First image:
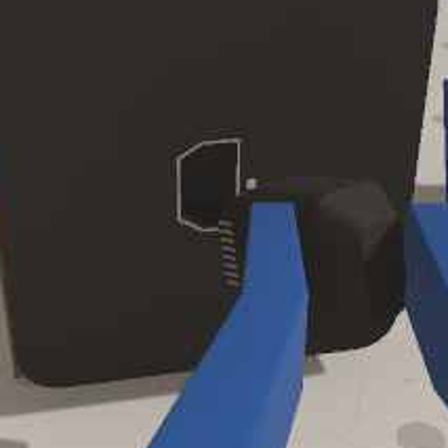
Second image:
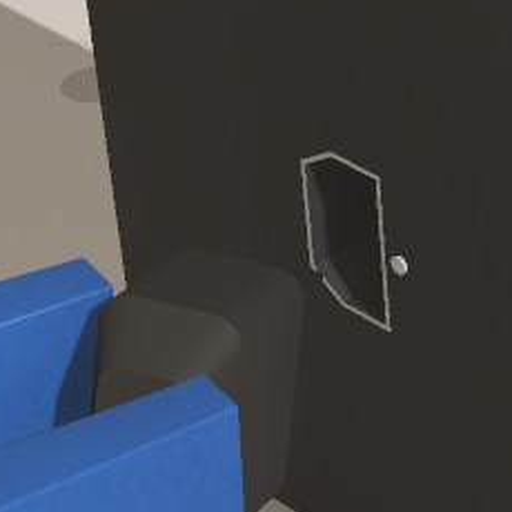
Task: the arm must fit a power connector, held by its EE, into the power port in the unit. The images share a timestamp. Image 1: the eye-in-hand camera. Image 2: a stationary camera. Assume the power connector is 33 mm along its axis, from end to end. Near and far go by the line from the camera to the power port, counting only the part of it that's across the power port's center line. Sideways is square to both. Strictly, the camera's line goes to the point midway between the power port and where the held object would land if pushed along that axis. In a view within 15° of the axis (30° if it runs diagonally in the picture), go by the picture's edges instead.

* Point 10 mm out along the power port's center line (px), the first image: (219, 212)
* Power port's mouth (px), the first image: (208, 187)
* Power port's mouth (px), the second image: (345, 234)
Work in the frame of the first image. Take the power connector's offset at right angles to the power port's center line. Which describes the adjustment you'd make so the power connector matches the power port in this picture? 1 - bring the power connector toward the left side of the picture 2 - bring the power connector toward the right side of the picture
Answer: 1
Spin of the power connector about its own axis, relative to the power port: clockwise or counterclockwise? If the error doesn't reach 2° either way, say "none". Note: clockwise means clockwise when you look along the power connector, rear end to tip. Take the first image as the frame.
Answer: none
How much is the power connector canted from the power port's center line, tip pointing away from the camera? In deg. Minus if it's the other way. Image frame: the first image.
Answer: 9
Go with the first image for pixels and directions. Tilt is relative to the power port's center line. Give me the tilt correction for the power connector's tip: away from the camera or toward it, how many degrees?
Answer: Toward the camera, 9°
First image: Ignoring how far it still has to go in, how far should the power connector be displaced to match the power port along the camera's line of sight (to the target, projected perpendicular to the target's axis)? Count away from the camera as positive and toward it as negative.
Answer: -5 mm
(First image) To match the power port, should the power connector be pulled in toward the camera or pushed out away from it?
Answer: Pulled in
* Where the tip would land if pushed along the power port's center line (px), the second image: (371, 280)
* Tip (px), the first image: (244, 243)
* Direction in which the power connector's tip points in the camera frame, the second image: [0.32, -0.36, 0.88]
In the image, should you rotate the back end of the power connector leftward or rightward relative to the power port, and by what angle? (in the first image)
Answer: Leftward, 31°
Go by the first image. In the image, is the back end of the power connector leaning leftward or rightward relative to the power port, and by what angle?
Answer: Rightward, 31°
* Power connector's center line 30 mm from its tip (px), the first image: (369, 267)
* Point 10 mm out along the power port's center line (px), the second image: (273, 276)
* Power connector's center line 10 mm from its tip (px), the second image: (229, 373)
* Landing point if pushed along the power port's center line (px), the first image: (226, 204)
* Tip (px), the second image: (265, 343)
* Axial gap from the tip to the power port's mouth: 15 mm
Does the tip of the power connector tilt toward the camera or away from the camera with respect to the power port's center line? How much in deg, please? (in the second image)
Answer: Away, 32°
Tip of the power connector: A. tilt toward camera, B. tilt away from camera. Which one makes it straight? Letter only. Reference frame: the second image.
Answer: A
